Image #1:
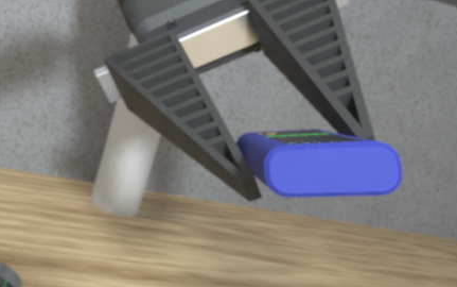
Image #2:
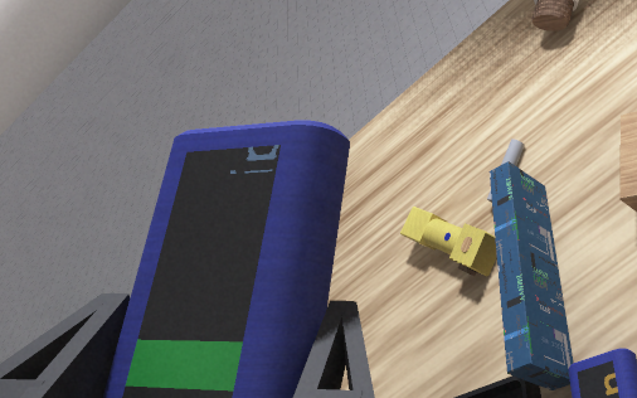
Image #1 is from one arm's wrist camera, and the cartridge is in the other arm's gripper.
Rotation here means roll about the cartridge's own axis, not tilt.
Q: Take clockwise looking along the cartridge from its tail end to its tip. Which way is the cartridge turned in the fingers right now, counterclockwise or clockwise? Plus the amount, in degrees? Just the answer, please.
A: counterclockwise, 19°

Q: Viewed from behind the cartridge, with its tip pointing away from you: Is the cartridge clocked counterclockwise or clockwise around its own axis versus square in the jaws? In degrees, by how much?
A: counterclockwise, 19°

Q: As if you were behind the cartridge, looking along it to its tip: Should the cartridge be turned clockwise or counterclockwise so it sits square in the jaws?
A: clockwise
